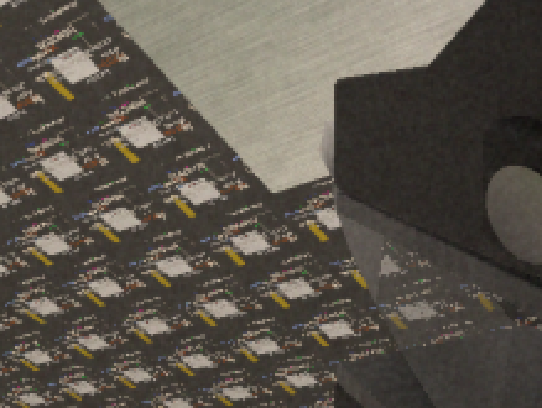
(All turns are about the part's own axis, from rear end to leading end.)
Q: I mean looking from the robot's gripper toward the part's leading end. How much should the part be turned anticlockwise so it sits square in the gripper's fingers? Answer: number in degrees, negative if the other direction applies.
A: +7.8
